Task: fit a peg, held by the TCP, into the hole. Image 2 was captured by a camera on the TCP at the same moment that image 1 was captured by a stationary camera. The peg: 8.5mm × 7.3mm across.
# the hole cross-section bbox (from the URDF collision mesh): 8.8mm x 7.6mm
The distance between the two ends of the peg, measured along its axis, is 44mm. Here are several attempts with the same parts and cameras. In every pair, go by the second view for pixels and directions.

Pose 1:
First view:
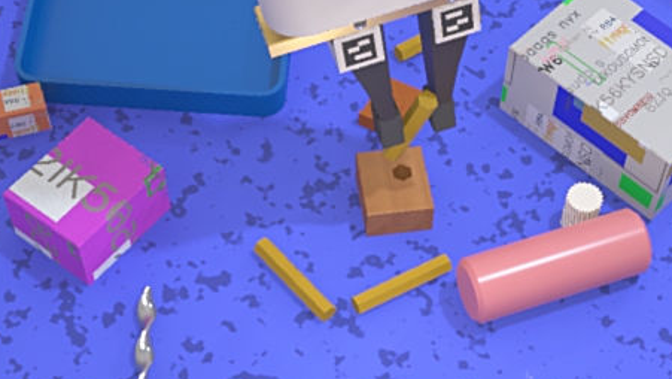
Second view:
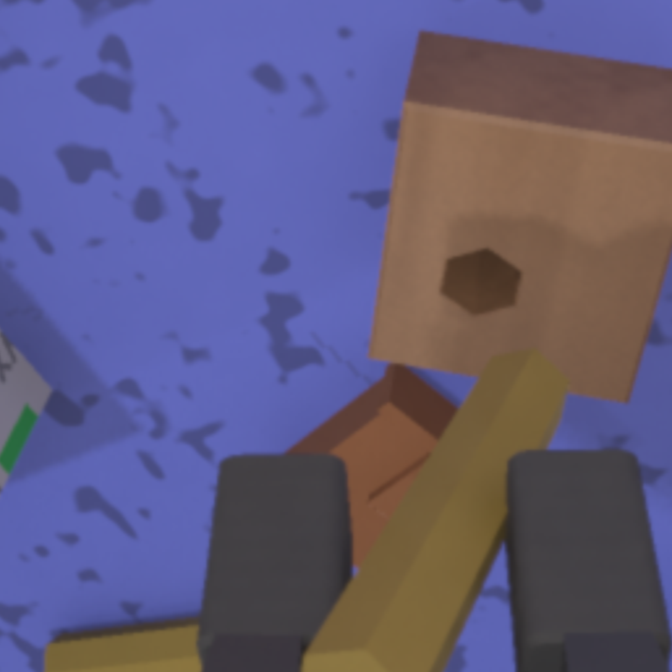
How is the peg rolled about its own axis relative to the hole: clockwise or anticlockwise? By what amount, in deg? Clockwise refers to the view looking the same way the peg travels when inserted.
1° anticlockwise
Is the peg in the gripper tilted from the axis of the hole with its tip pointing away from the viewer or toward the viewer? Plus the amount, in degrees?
13° away
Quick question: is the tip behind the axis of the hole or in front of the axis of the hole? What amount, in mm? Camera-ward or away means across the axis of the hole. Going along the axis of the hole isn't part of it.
0.7 mm in front
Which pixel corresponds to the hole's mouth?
[480, 284]
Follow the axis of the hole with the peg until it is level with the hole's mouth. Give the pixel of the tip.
[530, 282]
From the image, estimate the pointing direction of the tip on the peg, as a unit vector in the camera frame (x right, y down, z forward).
[0.37, -0.28, 0.89]

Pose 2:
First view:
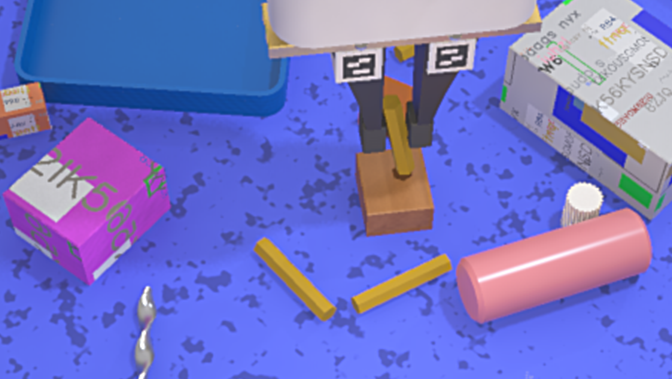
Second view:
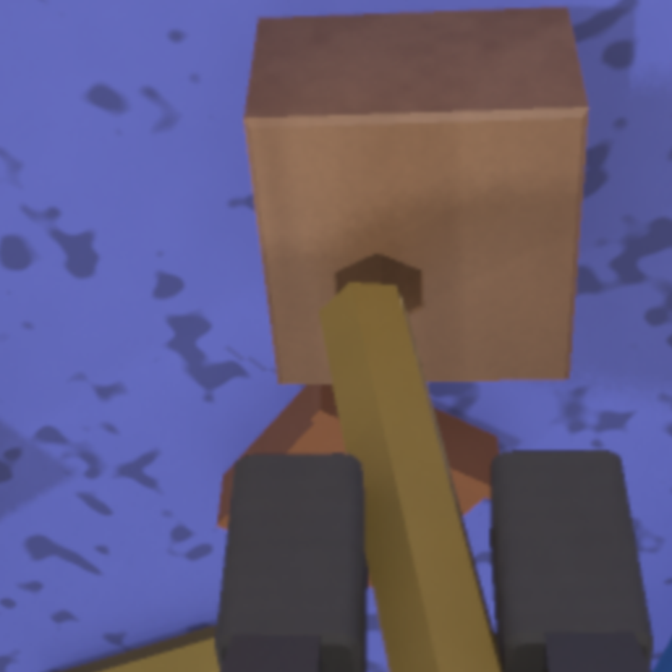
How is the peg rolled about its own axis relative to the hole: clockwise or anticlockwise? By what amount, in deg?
14° anticlockwise
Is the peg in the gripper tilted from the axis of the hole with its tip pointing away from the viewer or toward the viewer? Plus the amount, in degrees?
1° away
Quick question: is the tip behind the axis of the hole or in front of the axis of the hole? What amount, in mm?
0.8 mm behind
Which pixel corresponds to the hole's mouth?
[379, 290]
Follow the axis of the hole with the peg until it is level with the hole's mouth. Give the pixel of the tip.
[364, 296]
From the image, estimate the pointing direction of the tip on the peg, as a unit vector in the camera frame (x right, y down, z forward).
[-0.14, -0.60, 0.79]

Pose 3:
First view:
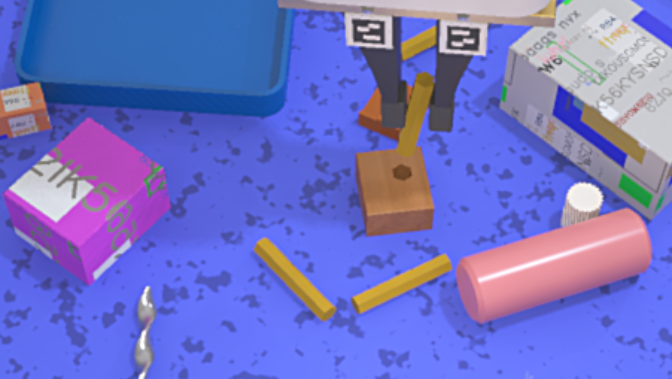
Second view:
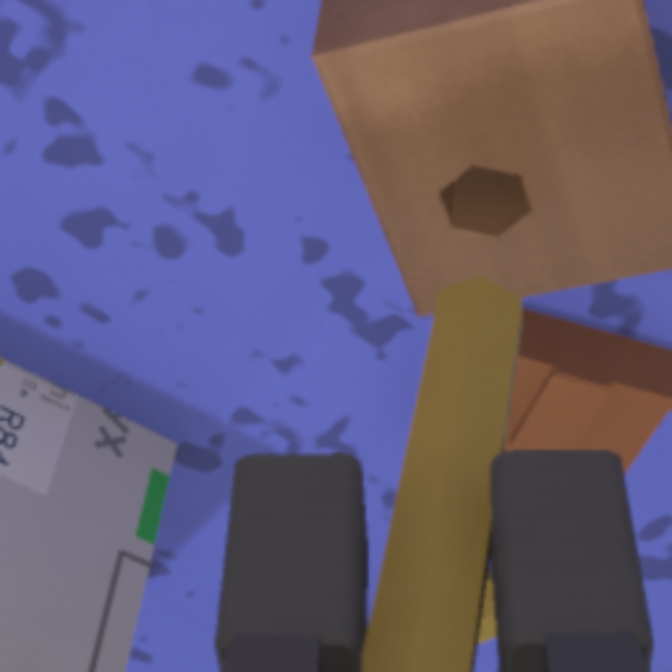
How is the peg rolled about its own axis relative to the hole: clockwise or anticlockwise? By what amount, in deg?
15° clockwise
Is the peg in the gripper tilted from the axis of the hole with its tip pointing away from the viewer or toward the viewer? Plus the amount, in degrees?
1° toward
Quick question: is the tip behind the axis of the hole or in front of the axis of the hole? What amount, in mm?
4.7 mm behind
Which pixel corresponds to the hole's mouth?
[485, 203]
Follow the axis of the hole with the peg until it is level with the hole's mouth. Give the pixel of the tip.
[479, 242]
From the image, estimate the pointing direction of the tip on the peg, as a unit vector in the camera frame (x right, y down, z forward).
[0.21, -0.61, 0.76]

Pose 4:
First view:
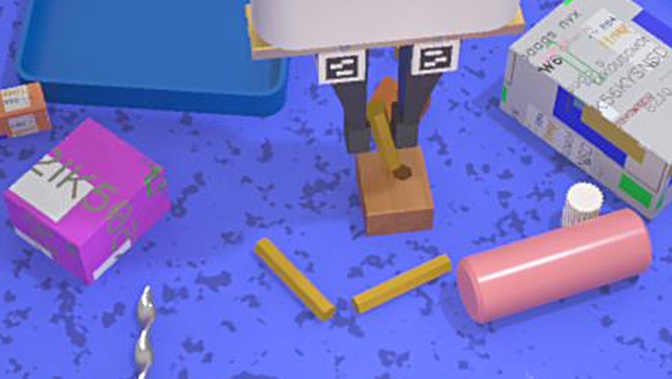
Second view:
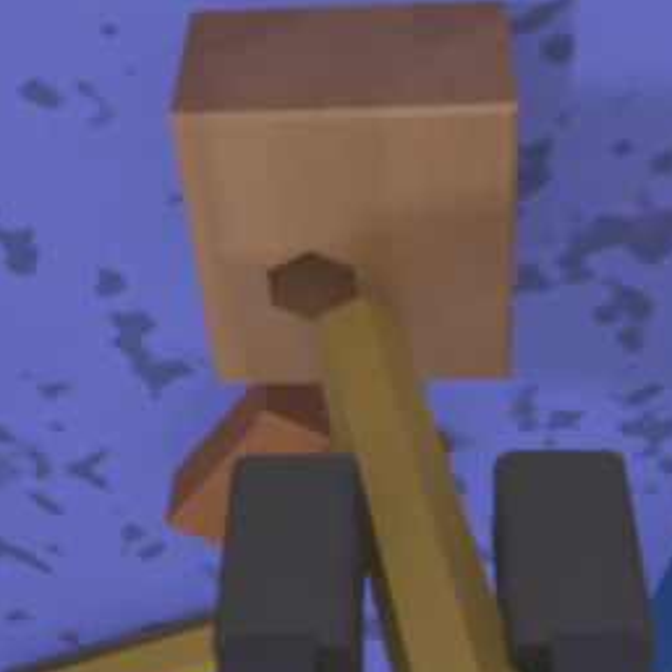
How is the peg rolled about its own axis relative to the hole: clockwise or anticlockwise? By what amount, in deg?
13° clockwise
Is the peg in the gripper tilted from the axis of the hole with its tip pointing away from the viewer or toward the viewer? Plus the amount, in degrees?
7° away
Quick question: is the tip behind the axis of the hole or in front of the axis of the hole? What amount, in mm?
4.3 mm behind
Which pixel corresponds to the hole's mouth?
[313, 289]
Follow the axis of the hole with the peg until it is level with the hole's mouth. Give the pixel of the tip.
[356, 325]
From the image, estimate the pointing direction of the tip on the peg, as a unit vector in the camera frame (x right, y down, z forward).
[-0.16, -0.51, 0.84]

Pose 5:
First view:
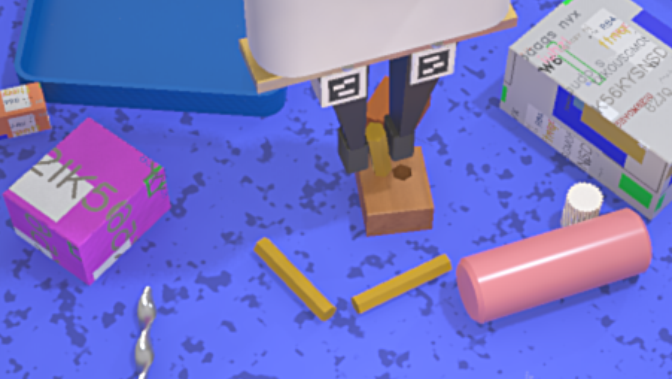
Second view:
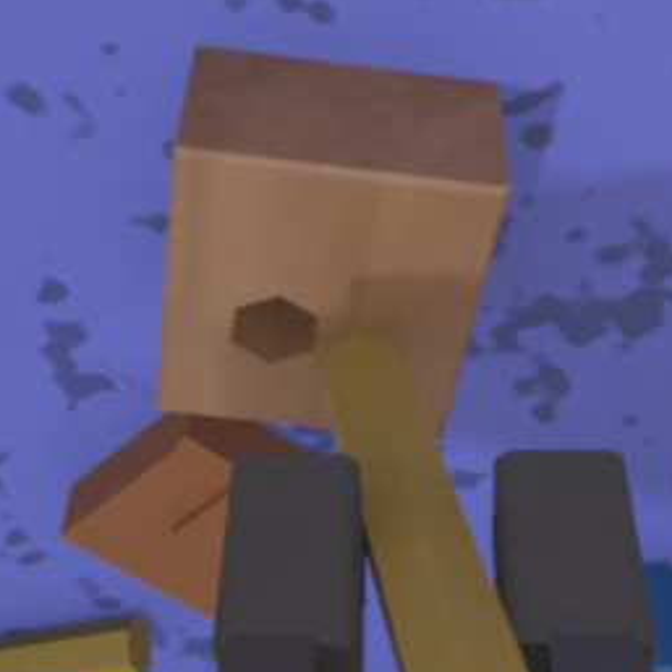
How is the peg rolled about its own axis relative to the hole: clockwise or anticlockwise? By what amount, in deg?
13° anticlockwise
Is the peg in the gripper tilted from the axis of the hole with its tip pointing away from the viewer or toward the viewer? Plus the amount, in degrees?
17° away
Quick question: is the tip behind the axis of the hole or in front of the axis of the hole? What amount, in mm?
2.8 mm behind
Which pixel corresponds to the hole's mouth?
[274, 332]
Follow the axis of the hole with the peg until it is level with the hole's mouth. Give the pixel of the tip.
[360, 358]
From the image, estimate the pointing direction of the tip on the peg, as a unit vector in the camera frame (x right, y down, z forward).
[-0.15, -0.35, 0.93]

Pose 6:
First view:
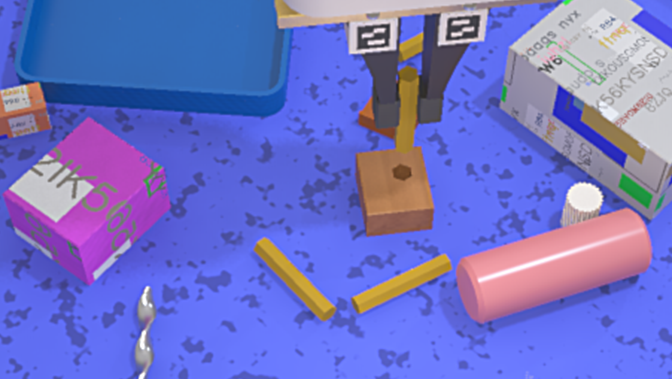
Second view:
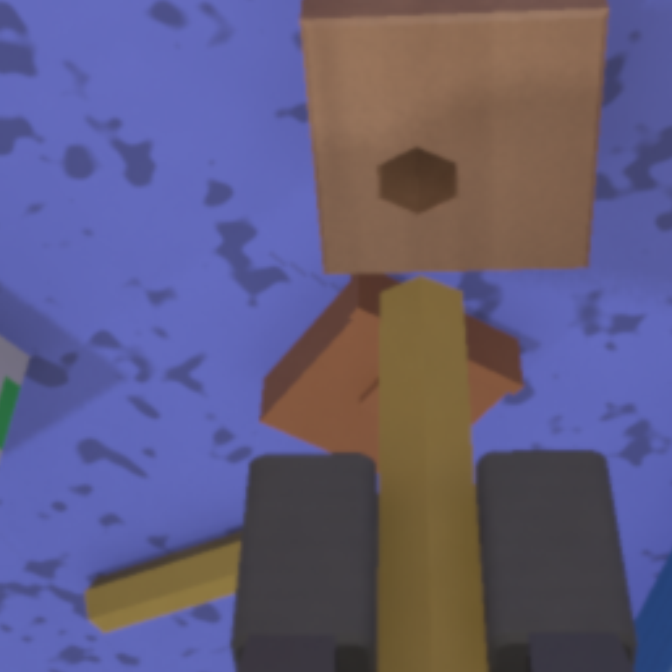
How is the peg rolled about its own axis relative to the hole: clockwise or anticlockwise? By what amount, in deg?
0°
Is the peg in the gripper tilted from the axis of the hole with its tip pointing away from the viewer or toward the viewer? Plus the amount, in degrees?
0°
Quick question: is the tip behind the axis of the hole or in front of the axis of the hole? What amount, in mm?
0.0 mm
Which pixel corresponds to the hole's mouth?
[417, 182]
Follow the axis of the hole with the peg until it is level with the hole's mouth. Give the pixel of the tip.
[417, 182]
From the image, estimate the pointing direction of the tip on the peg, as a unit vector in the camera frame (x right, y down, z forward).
[0.03, -0.61, 0.79]
